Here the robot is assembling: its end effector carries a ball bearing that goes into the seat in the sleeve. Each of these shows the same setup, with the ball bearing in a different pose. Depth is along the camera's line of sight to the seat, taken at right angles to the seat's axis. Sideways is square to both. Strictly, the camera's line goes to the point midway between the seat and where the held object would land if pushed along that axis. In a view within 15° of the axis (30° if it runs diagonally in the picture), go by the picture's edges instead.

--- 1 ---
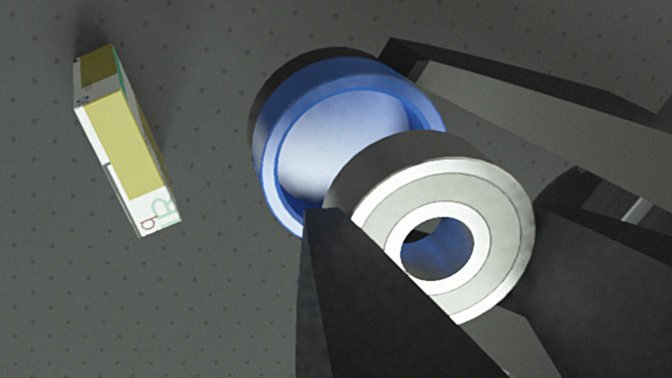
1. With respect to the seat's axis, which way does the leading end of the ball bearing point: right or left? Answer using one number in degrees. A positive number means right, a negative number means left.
0
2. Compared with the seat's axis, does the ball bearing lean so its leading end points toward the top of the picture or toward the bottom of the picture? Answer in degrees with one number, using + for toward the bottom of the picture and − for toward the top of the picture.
0
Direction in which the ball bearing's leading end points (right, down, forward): [-0.01, -0.43, 0.90]

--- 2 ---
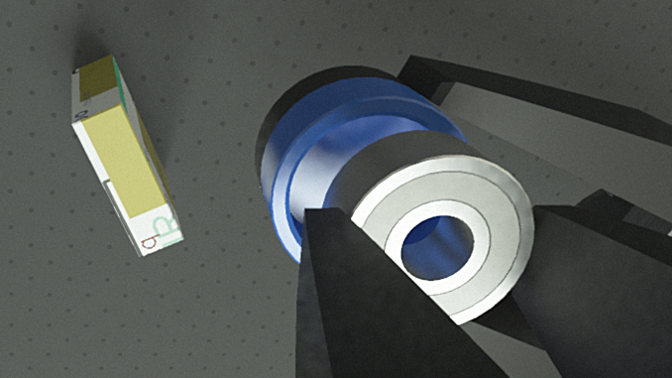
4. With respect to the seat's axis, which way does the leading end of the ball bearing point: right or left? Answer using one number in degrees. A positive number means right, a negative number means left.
-1
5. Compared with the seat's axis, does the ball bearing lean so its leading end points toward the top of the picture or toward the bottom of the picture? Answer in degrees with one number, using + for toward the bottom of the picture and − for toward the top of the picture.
2
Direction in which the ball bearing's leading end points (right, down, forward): [-0.02, -0.40, 0.91]

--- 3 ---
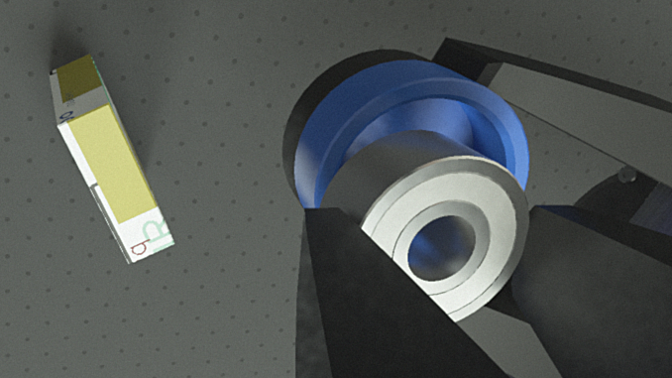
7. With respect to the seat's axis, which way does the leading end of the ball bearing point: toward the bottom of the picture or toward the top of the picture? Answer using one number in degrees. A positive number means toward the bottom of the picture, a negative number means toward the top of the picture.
4
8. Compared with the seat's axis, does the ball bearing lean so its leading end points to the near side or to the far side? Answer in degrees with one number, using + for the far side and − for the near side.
-5
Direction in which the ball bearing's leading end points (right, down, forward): [-0.20, -0.41, 0.89]

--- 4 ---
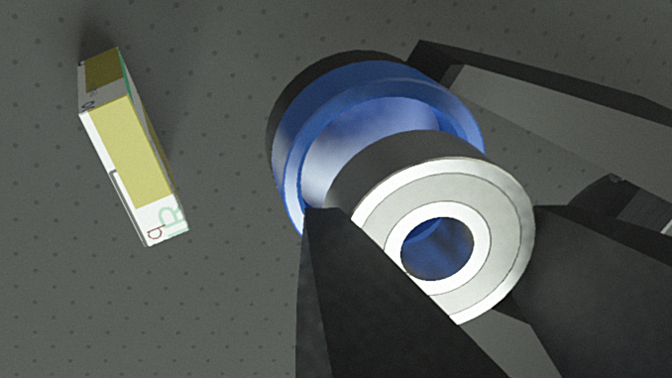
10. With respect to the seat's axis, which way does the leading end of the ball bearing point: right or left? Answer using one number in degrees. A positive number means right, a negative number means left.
0
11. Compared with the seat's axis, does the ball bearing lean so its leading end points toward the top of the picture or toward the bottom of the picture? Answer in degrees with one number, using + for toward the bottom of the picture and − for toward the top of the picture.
0
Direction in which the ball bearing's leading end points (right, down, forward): [-0.01, -0.43, 0.90]

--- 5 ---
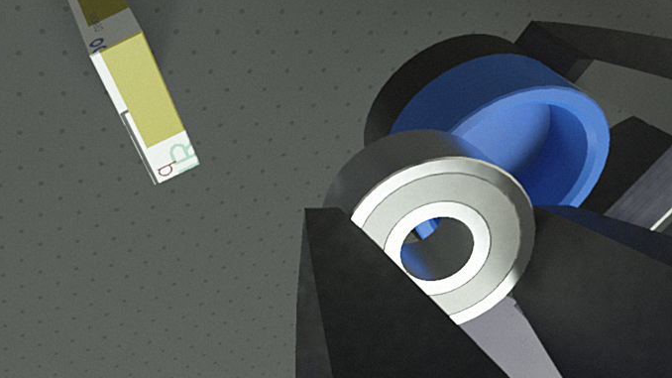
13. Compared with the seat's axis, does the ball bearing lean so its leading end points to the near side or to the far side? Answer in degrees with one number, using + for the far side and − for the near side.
14
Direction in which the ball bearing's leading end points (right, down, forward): [-0.01, -0.43, 0.90]

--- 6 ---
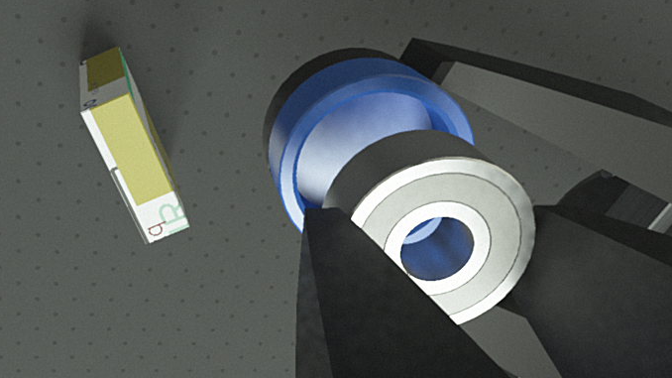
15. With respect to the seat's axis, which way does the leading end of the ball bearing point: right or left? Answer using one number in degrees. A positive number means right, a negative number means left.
0
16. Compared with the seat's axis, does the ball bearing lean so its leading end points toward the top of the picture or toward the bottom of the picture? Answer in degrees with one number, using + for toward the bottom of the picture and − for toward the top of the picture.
0
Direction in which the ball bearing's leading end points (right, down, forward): [-0.01, -0.43, 0.90]

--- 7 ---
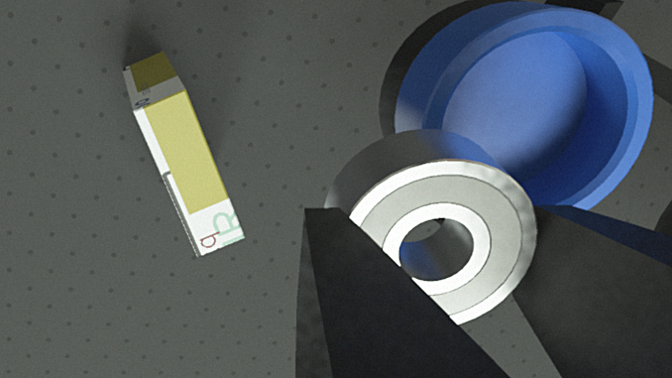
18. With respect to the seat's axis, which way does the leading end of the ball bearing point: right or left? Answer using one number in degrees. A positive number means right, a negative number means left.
3
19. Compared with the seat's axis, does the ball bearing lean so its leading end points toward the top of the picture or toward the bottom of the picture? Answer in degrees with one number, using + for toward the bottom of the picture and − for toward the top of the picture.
-5
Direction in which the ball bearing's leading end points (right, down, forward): [0.05, -0.45, 0.89]

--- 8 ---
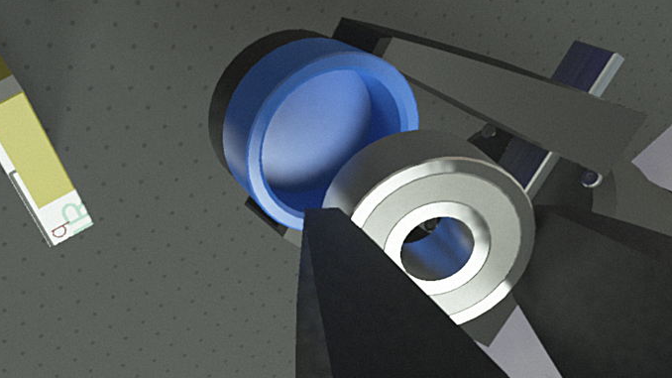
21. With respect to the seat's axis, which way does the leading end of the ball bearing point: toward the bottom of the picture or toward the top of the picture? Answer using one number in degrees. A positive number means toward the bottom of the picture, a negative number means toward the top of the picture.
-8
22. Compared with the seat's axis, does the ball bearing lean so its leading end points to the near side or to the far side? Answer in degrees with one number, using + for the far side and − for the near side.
12
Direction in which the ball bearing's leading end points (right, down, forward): [-0.01, -0.43, 0.90]
